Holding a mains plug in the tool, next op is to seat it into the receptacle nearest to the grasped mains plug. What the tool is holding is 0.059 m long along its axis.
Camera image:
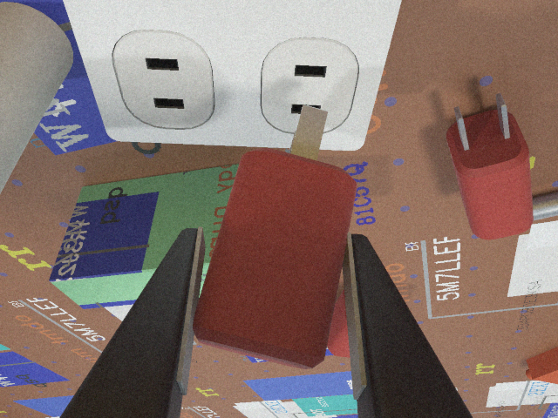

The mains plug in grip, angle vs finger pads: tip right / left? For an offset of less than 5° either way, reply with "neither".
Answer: Right
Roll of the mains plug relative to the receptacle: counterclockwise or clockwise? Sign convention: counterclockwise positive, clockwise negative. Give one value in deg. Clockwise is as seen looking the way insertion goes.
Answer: -7
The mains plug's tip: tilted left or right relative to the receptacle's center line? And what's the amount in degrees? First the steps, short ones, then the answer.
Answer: Tip at (310, 121)
50 mm back along its center line: (263, 314)
If it were straight, that would be at (318, 298)
The difference has a component of 59.5 px left
At about 4.89 px/mm, that's 59.5 / 4.89 = 12.2 mm
Its tail end leans asin(12.2 / 50) = 14° that way, so its tip points right
=> Right, 14°
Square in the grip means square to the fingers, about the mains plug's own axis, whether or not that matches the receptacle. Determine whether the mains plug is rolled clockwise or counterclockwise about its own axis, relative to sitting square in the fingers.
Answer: Clockwise
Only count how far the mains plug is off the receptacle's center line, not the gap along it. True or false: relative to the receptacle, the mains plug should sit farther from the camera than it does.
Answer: False
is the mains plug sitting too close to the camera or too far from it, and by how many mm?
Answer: too far from the camera, 0.6 mm
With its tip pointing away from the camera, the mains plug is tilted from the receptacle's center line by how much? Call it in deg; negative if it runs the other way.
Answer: -16
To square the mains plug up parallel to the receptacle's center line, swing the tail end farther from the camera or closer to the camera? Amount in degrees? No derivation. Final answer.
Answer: Closer, 16°
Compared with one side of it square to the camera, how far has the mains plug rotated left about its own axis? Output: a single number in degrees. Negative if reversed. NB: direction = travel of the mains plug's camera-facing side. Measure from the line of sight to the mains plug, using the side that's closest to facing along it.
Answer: -3
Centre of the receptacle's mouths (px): (308, 91)
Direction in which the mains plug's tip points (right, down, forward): [0.23, -0.91, 0.36]
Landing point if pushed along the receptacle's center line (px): (309, 92)
